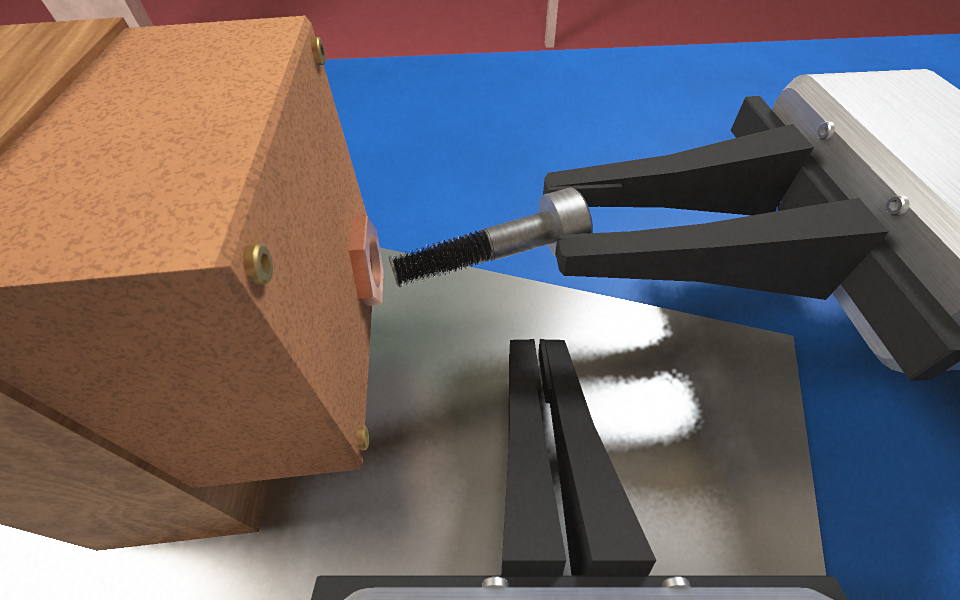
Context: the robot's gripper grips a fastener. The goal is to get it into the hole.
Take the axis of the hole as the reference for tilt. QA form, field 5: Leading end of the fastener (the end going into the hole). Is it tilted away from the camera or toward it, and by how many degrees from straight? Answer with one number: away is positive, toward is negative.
-6.6°
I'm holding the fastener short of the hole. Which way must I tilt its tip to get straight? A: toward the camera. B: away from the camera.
B
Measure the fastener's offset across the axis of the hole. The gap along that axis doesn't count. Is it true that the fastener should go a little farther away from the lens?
Yes
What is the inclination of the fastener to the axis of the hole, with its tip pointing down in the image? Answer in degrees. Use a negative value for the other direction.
10.8
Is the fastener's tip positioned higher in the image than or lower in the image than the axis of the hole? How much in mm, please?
Lower, 4 mm
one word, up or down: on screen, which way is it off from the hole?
down
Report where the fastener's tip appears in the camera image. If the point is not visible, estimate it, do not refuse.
[393, 272]
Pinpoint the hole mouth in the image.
[375, 261]
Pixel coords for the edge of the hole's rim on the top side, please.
[373, 241]
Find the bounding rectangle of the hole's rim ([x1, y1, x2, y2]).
[370, 241, 379, 280]
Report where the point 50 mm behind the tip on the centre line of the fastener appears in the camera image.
[557, 224]
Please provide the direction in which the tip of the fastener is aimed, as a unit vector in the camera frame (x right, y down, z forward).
[-0.95, 0.29, -0.14]
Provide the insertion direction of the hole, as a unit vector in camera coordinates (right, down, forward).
[-0.99, 0.10, -0.04]
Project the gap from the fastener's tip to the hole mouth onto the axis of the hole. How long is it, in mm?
5 mm
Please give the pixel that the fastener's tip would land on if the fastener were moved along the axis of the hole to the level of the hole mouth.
[374, 274]
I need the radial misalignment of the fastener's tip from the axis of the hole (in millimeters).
5 mm
